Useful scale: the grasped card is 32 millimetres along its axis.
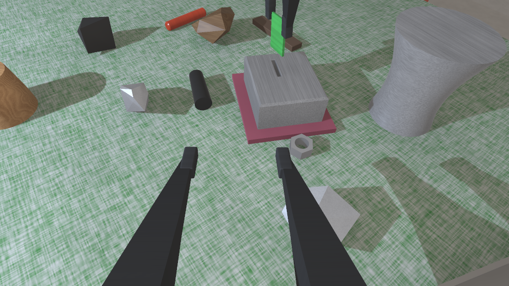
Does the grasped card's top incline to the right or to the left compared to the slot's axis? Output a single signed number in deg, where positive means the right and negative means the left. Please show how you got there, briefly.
Leading end at [276, 51]
30 mm back along its center line: [278, 18]
If it were straight, that would be at [280, 21]
The difference has a component of 1.9 px to the left
At about 1.17 px/mm, that's 1.9 / 1.17 = 1.6 mm
Its top leans asin(1.6 / 30) = 3° that way, so its leading end points to the right
Answer: -3

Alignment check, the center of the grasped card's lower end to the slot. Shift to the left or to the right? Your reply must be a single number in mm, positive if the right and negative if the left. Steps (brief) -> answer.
Leading end at [276, 51], slot at [276, 67]
Gap along the axis ≈ 15.9 mm
Pushed straight in, it lands at [275, 65]
Its miss has a component of 1.3 px to the left
Scale that way ≈ 1.03 px/mm
Offset = 1.3 / 1.03 = 1.3 mm
Answer: 1.3

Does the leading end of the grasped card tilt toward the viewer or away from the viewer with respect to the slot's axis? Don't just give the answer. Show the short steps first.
Leading end at [276, 51]
30 mm back along its center line: [278, 18]
If it were straight, that would be at [280, 21]
The difference has a component of 2.7 px away from the viewer
At about 0.6 px/mm, that's 2.7 / 0.6 = 4.5 mm
Its top leans asin(4.5 / 30) = 9° that way, so its leading end points toward the viewer
Answer: toward

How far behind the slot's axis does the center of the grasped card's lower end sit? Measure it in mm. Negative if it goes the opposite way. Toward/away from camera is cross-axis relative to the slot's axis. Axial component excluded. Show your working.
Leading end at [276, 51], slot at [276, 67]
Gap along the axis ≈ 15.9 mm
Pushed straight in, it lands at [275, 65]
Its miss has a component of 2.4 px away from the viewer
Scale that way ≈ 0.64 px/mm
Offset = 2.4 / 0.64 = 3.8 mm
Answer: 3.8
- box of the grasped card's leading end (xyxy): [270, 45, 283, 56]
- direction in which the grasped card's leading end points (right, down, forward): [0.00, 0.74, 0.67]
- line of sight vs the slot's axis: 53°
